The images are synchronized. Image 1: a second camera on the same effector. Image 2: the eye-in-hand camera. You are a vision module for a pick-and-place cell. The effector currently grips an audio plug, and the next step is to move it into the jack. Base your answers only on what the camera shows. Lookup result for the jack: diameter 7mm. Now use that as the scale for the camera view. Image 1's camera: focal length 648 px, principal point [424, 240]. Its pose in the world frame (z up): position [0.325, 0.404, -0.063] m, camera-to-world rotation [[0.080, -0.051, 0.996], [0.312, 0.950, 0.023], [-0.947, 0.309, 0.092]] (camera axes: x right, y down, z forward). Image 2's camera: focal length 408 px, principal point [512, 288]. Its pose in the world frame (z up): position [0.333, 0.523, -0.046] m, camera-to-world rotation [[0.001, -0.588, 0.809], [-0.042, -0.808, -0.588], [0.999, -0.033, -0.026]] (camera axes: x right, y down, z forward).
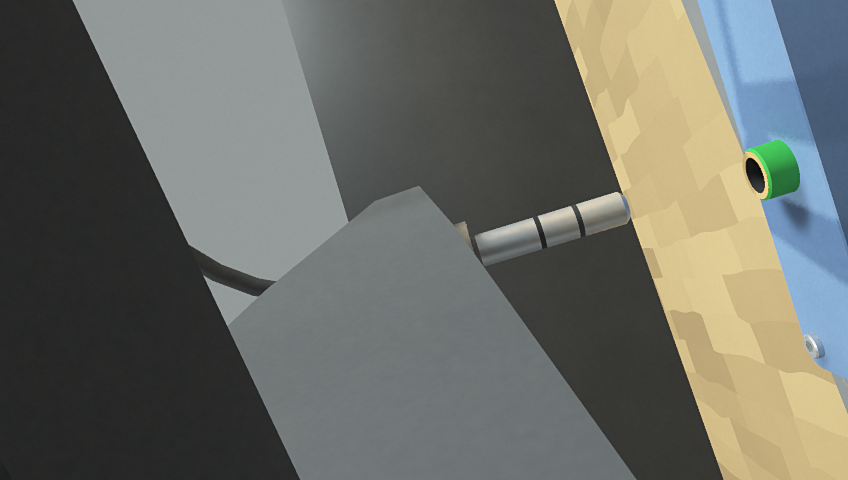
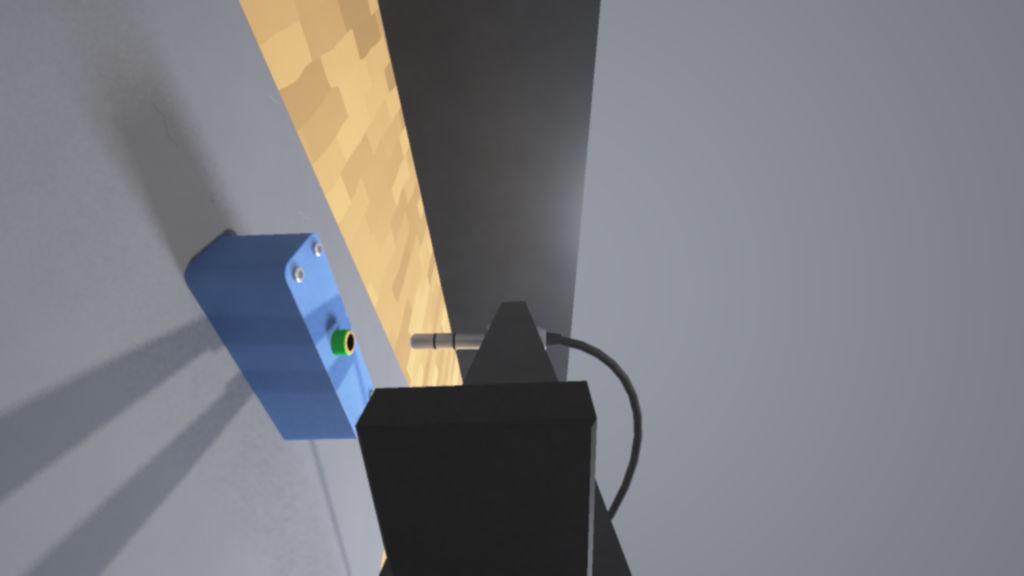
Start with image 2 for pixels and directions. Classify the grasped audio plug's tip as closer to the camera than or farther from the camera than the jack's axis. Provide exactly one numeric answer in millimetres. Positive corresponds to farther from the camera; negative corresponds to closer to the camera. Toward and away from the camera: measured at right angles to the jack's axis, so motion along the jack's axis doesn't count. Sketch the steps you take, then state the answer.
Image 2: leading end at [411, 341], jack at [350, 342]
Image 1: leading end at [626, 206], jack at [755, 175]
Let g be the gap along the axis, d the offset away from image 2's camera, and s the offset downward in image 2
s ≈ 0.5 mm
In image 2 it looks 22.5 mm out along the axis: 0.92 g + 0.39 d = 22.5
In image 1 it looks -1.8 mm across the axis (down is positive): -0.74 d - 0.67 s = -1.8
Solving: g = 23.6 mm, d = 2.0 mm
=> 2.0
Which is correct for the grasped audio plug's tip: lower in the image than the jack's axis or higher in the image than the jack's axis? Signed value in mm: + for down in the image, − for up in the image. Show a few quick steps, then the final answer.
Leading end at [411, 341], jack at [350, 342]
Gap along the axis ≈ 23.6 mm
Pushed straight in, it lands at [352, 343]
Its miss has a component of 1.2 px down in the image
Scale that way ≈ 2.57 px/mm
Offset = 1.2 / 2.57 = 0.5 mm
=> 0.5
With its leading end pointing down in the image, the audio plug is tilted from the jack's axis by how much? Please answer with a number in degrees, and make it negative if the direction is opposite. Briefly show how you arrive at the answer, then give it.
Leading end at [411, 341]
50 mm back along its center line: [539, 339]
If it were straight, that would be at [539, 337]
The difference has a component of 2.1 px down in the image
At about 2.58 px/mm, that's 2.1 / 2.58 = 0.8 mm
Its rear end leans asin(0.8 / 50) = 1° that way, so its leading end points up in the image
=> -1
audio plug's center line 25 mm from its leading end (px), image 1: [499, 244]
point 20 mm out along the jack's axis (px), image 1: [649, 209]
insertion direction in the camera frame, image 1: [0.95, -0.31, -0.09]
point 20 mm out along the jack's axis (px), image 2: [401, 340]
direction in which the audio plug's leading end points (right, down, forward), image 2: [-1.00, 0.02, 0.02]
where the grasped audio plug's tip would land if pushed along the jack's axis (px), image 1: [749, 166]
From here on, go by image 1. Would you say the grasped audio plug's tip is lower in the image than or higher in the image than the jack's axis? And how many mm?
higher, 1.8 mm
